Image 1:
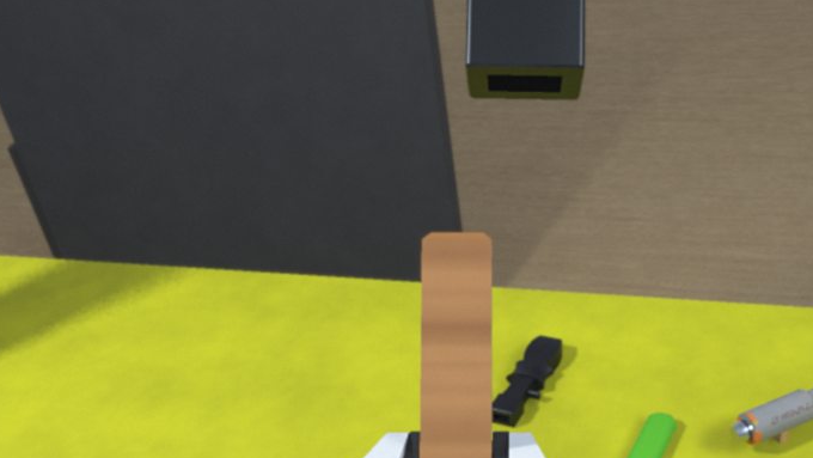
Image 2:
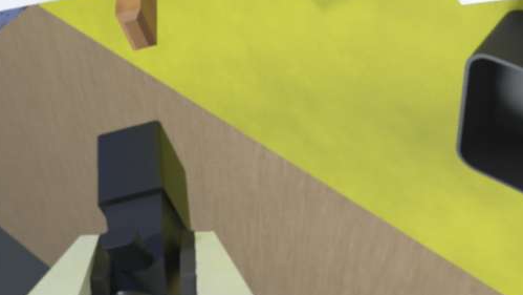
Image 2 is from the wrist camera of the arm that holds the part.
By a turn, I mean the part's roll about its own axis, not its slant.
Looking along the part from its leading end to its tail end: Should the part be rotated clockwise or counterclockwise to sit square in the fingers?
Counterclockwise
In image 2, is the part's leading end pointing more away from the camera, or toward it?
Away
